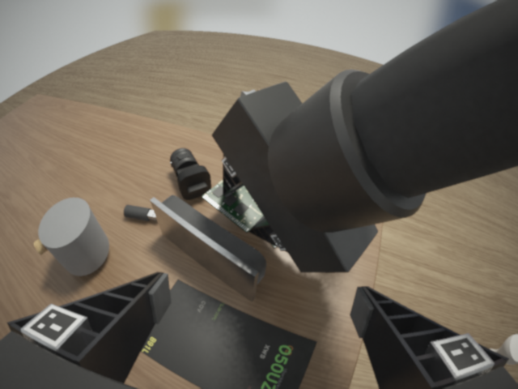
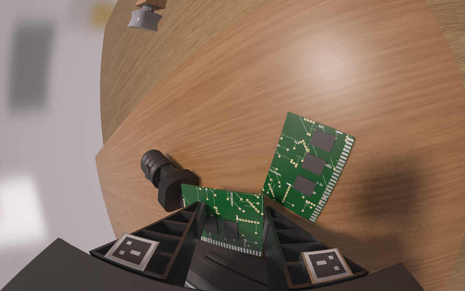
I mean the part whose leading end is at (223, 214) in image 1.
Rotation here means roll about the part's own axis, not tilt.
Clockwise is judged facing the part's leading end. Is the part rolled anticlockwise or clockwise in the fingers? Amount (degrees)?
26° anticlockwise

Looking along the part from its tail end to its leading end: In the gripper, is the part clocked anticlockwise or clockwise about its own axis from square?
clockwise

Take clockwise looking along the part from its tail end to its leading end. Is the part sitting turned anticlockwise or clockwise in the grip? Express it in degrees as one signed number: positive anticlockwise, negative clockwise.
-26
